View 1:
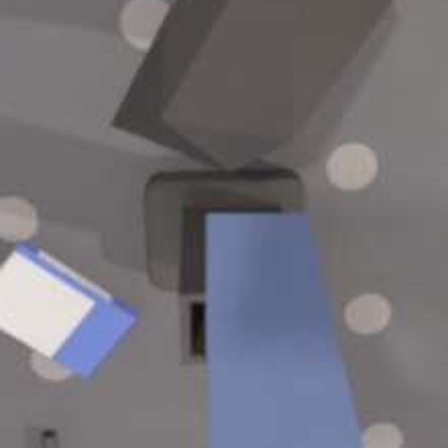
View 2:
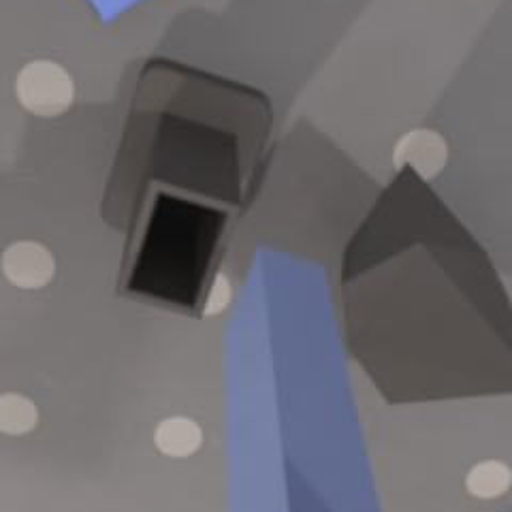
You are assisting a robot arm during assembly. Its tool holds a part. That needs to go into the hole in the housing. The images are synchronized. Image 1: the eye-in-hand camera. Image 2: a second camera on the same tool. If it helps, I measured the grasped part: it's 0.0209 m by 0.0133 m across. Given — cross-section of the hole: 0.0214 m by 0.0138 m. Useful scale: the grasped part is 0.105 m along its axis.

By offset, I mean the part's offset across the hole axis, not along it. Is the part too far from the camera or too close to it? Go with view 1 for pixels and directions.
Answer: Too close to the camera, by 20.9 mm.
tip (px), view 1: (256, 242)
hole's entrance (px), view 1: (237, 329)
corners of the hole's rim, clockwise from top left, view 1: (188, 303), (286, 301), (285, 354), (190, 356)
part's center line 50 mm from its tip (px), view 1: (271, 375)
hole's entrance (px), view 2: (177, 251)
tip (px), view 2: (272, 300)
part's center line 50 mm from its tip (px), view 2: (289, 440)
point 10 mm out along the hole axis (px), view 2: (175, 273)
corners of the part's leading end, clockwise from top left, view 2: (259, 244), (322, 265), (283, 352), (223, 333)
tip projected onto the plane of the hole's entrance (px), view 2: (271, 299)
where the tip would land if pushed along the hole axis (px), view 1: (256, 242)
